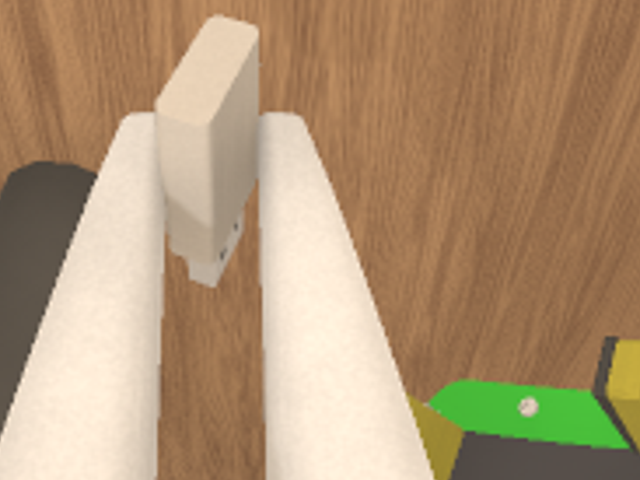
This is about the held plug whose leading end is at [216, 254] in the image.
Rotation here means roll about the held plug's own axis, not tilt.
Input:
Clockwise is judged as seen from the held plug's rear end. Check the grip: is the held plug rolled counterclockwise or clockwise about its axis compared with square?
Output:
clockwise
